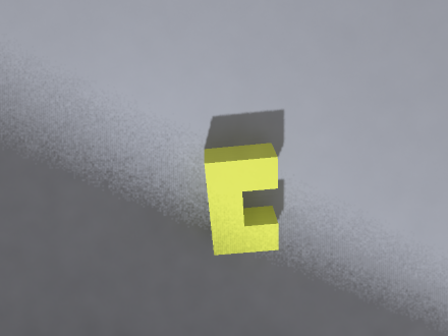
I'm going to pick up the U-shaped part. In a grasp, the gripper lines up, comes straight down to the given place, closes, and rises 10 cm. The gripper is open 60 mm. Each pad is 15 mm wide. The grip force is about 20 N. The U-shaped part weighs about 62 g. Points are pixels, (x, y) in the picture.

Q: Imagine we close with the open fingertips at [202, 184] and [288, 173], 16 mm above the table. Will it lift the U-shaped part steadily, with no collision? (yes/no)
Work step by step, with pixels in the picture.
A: Way in: clear.
The fingers overlap it by 8 mm from their tips.
Width at the pads: 48 mm
Once gripped, the pads press on it head-on.
Weight: about 62 g
Center of mass: [238, 200], 19 mm horizontally from the middle of where it's gripped
The pads can hold that.
Answer: yes
